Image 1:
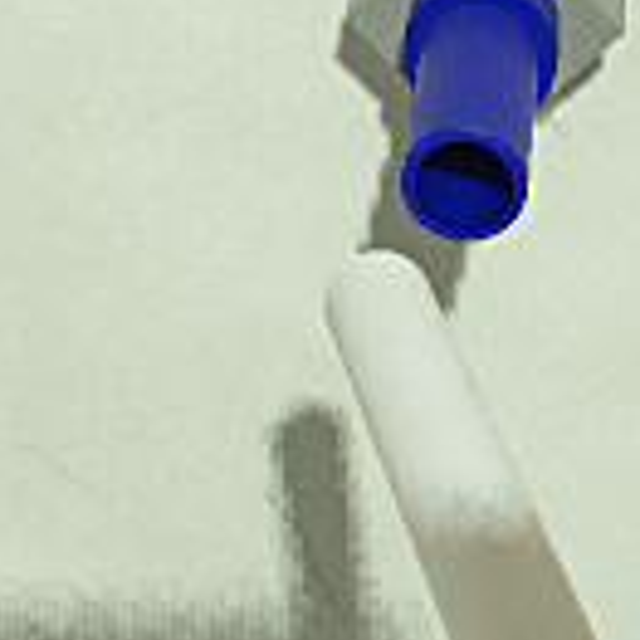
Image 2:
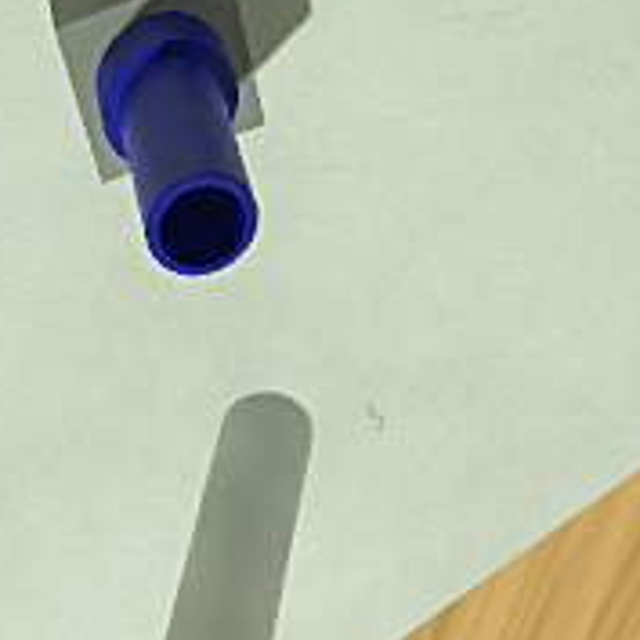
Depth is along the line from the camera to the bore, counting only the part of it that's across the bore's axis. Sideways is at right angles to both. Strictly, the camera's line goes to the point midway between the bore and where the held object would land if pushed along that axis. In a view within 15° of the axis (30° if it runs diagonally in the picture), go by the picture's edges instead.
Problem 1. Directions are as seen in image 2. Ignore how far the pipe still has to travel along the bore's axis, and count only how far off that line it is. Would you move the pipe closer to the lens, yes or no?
Yes

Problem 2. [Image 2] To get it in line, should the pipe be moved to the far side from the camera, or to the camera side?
To the camera side, 7.0 mm.

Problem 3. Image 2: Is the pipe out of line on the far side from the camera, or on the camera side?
On the far side from the camera, 7.0 mm.

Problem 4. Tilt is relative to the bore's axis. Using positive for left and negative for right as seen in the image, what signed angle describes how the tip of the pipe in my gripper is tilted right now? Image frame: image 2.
-15°

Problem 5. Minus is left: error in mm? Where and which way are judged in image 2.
0.8 mm

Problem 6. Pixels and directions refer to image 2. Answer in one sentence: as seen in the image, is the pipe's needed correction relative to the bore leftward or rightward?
Its needed correction is leftward.

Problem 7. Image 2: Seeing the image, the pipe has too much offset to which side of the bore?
The right

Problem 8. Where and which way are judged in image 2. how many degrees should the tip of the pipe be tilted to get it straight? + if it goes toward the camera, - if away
+7°
